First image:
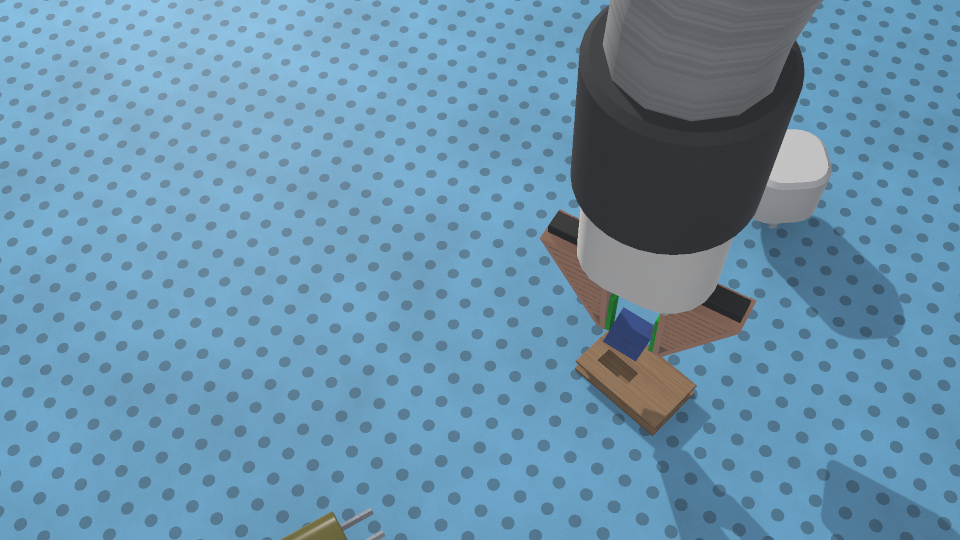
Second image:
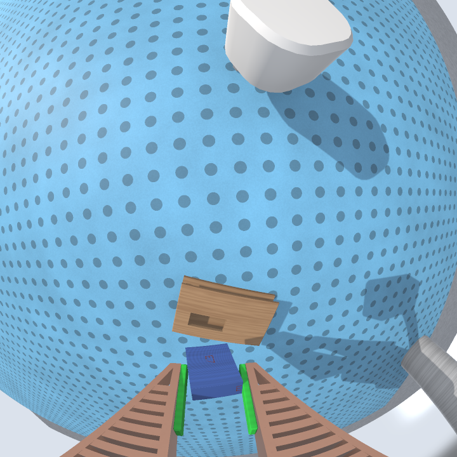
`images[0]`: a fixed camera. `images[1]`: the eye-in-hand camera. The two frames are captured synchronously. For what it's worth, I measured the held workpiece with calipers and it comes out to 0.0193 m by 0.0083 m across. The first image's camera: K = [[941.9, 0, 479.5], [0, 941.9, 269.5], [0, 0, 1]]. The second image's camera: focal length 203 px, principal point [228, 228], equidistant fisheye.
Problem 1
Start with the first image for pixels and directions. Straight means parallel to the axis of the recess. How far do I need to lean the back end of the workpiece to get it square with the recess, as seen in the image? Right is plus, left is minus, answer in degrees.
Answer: -11°
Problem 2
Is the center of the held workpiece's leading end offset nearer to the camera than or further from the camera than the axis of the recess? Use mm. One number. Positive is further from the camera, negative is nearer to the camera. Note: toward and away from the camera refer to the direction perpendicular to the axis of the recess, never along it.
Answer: 0.5
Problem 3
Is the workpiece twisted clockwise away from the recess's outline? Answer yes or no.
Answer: No
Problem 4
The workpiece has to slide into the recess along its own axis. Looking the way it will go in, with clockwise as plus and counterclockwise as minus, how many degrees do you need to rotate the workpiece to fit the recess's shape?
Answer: +14°
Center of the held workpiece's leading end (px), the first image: [622, 345]
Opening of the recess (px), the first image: [617, 366]
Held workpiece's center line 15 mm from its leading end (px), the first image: [631, 332]
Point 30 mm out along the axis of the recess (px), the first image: [623, 340]
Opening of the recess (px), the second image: [207, 322]
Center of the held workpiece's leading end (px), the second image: [206, 352]
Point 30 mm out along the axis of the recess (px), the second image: [206, 362]
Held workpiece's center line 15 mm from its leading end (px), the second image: [212, 374]
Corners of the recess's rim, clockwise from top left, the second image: [190, 312], [226, 319], [222, 331], [187, 325]
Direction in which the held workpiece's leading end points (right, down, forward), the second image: [-0.24, -0.12, 0.96]
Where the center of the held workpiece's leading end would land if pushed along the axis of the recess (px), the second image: [207, 321]
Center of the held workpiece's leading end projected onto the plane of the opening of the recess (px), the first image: [618, 366]
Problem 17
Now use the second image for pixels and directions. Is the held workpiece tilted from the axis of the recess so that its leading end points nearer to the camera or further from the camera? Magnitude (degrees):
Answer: 5° further
